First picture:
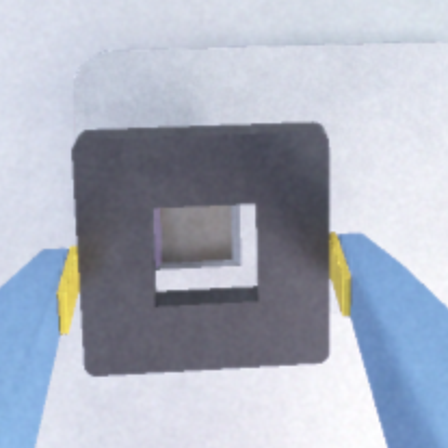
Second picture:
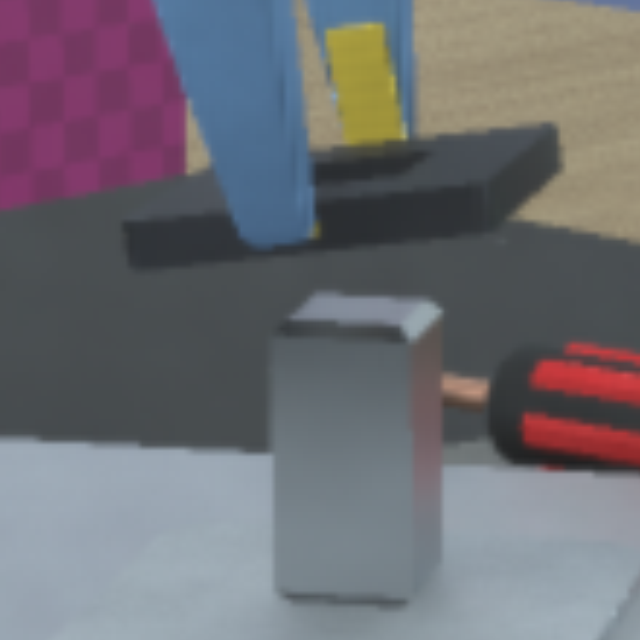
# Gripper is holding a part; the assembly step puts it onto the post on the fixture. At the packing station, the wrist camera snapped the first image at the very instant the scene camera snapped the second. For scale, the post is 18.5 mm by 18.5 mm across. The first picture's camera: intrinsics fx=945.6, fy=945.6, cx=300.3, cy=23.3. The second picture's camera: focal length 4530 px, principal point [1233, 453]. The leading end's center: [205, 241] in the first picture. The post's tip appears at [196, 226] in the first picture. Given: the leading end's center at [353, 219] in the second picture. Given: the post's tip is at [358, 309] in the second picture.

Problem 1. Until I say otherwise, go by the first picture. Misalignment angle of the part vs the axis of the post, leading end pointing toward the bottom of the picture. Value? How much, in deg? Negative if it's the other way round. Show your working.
Leading end at [205, 241]
10 mm back along its center line: [205, 263]
If it were straight, that would be at [206, 255]
The difference has a component of 8.8 px toward the bottom of the picture
At about 5.34 px/mm, that's 8.8 / 5.34 = 1.6 mm
Its tail end leans asin(1.6 / 10) = 9° that way, so its leading end points toward the top of the picture
Answer: -9
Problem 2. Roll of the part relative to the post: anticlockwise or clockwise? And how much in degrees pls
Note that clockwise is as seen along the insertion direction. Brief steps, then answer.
Across its leading end, its midline runs from [82, 247] to [325, 236]
Matched to the post, that would run from [82, 246] to [325, 236]
So it's rolled about 0°
Answer: 0 degrees
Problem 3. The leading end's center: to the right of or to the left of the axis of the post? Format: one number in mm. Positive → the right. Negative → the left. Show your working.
Leading end at [205, 241], post at [196, 226]
Gap along the axis ≈ 12.5 mm
Pushed straight on, it lands at [205, 226]
Its miss has a component of 8.6 px to the right
Scale that way ≈ 4.8 px/mm
Offset = 8.6 / 4.8 = 1.8 mm
Answer: 1.8
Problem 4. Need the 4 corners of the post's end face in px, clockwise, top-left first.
[159, 193], [230, 189], [232, 259], [161, 263]
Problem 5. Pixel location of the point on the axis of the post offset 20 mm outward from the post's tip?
[196, 251]
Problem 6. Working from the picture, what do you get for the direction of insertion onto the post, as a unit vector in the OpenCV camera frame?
[-0.11, -0.02, 0.99]
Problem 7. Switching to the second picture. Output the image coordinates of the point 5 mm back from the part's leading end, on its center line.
[347, 182]
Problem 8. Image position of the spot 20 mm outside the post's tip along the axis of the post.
[357, 160]
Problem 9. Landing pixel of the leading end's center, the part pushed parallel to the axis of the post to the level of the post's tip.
[354, 312]
